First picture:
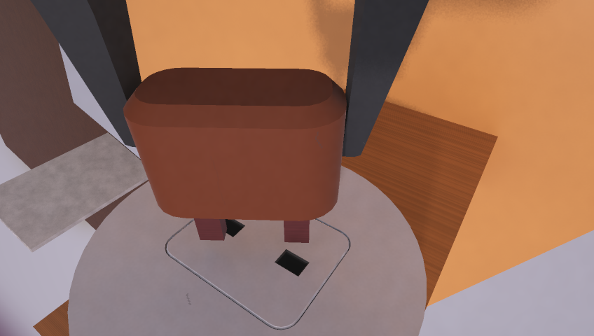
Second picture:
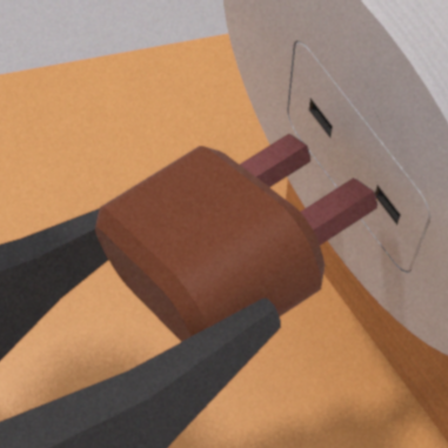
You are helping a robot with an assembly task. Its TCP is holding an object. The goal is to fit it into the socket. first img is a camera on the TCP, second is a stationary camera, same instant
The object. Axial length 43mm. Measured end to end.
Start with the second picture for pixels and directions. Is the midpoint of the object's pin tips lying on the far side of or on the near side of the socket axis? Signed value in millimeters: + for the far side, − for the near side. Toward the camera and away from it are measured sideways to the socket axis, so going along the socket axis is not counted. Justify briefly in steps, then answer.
The second picture: tip at [333, 168], socket at [353, 161]
The first picture: tip at [255, 236], socket at [259, 243]
Let g be the gap along the axis, d the offset away from the second picture's camera, and s the offset downward in the second picture
s ≈ -0.9 mm
In the second picture it looks 3.8 mm out along the axis: 0.94 g + 0.33 d = 3.8
In the first picture it looks -0.9 mm across the axis (right is positive): 0.88 d - 0.48 s = -0.9
Solving: g = 4.6 mm, d = -1.5 mm
Answer: -1.5
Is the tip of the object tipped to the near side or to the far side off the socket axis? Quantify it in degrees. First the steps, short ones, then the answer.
Tip at [333, 168]
30 mm back along its center line: [203, 250]
If it were straight, that would be at [201, 249]
The difference has a component of 1.1 px to the near side
At about 1.07 px/mm, that's 1.1 / 1.07 = 1.0 mm
Its tail end leans asin(1.0 / 30) = 2° that way, so its tip points to the far side
Answer: 2 degrees to the far side
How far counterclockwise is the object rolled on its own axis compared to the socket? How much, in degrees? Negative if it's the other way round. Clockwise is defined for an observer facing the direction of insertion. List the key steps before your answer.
Across its tip, its midline runs from [331, 159] to [336, 176]
Matched to the socket, that would run from [334, 163] to [332, 172]
So it's rolled about 32° counterclockwise
Answer: 32
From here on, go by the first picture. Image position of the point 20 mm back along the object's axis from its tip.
[247, 179]
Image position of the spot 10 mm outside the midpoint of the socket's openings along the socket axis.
[257, 218]
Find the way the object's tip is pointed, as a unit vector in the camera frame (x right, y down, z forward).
[0.01, 0.76, 0.65]
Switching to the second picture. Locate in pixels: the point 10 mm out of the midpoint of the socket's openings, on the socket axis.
[310, 187]
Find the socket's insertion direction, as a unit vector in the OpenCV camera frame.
[0.83, -0.53, 0.16]
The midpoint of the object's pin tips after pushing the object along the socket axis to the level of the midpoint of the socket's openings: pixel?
[353, 155]
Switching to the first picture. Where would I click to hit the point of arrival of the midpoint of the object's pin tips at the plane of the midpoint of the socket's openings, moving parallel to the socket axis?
[256, 247]
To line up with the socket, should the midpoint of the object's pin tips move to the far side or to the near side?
Far side
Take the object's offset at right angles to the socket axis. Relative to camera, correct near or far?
Far
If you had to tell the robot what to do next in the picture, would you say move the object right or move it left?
I'd say move it right.
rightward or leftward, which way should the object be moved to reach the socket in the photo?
rightward
